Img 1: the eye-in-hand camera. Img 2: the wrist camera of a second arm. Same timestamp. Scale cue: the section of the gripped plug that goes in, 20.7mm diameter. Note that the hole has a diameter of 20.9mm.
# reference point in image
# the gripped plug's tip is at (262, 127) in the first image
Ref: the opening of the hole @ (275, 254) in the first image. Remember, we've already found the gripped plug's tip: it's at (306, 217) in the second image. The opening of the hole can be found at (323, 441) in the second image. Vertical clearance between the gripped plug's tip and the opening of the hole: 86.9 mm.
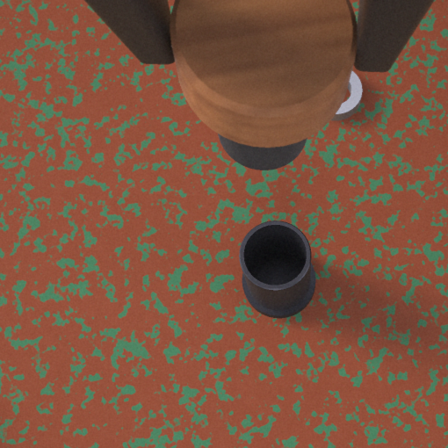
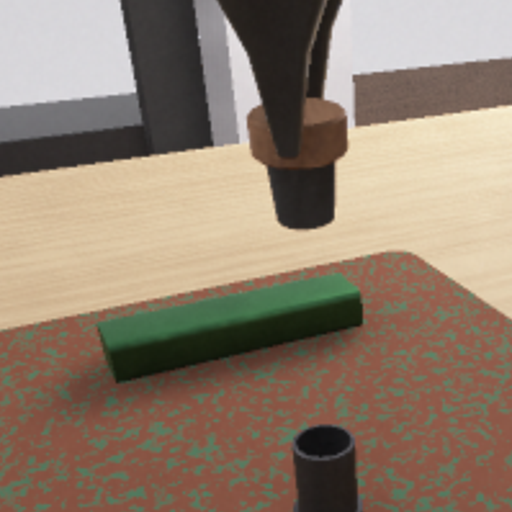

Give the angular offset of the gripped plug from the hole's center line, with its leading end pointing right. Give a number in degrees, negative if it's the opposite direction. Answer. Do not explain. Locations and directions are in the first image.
-4
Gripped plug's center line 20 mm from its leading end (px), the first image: (264, 71)
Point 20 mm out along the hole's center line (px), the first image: (272, 235)
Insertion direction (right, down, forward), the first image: [-0.02, 0.17, 0.99]
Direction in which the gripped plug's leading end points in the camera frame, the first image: [-0.10, 0.17, 0.98]
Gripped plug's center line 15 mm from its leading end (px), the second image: (301, 170)
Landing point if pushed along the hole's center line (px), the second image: (322, 443)
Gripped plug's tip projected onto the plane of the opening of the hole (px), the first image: (279, 255)

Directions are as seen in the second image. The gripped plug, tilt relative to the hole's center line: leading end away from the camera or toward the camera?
Away
